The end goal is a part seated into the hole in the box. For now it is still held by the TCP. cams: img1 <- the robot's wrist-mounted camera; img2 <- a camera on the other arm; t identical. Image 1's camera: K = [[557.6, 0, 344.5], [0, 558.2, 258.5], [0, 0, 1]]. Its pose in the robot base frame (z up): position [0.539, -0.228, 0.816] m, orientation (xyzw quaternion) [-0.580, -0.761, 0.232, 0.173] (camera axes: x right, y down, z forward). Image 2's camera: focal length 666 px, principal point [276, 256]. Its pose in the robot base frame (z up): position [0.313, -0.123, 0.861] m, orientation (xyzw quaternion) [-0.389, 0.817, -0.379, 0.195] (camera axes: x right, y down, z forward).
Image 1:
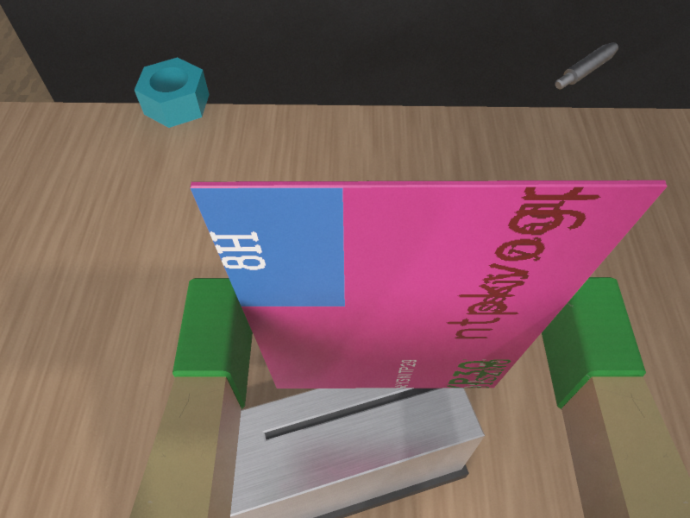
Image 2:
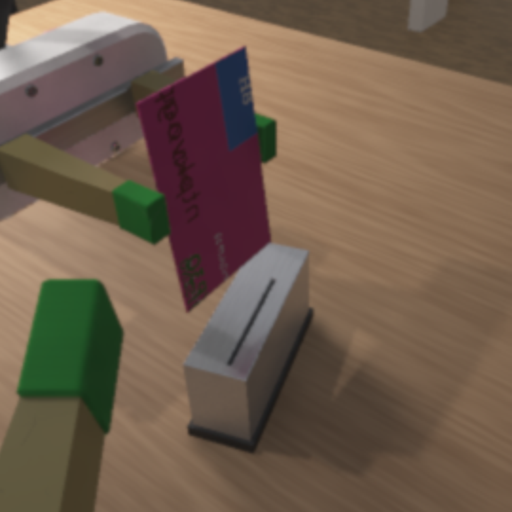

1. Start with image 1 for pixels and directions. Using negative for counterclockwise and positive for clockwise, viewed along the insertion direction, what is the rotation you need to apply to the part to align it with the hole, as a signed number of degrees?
-17°
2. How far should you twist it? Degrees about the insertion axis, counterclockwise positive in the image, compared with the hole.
+17
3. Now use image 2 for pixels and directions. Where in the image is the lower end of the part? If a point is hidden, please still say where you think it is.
[231, 275]
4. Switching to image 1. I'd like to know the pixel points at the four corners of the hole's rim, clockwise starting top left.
[264, 432], [441, 379], [444, 386], [266, 439]
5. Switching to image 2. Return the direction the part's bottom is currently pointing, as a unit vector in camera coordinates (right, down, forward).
[0.10, 0.80, 0.59]
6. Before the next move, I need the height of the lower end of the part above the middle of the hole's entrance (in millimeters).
28.3 mm
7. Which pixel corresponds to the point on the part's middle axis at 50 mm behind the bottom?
[212, 167]
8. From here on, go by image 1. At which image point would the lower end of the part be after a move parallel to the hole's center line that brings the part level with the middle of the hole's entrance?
[379, 422]
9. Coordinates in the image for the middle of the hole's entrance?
[356, 408]
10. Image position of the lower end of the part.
[385, 386]
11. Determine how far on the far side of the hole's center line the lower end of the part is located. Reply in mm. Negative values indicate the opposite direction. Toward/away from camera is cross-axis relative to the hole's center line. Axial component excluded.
-3.2
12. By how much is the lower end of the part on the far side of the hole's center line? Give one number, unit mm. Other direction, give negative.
-3.2
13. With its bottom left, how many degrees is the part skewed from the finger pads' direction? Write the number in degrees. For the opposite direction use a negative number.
0
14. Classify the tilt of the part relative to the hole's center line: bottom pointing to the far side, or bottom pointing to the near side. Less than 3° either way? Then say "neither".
Far side
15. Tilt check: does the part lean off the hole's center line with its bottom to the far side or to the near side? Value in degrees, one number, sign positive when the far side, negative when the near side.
+6
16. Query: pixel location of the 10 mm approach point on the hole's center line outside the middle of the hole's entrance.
[356, 396]
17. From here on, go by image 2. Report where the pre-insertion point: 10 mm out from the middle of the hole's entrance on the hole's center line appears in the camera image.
[251, 302]
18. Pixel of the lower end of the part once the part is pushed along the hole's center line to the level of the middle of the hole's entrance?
[235, 324]
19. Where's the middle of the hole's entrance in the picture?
[252, 318]
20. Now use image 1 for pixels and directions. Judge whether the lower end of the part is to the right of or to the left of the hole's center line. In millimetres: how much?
Right, 7.1 mm
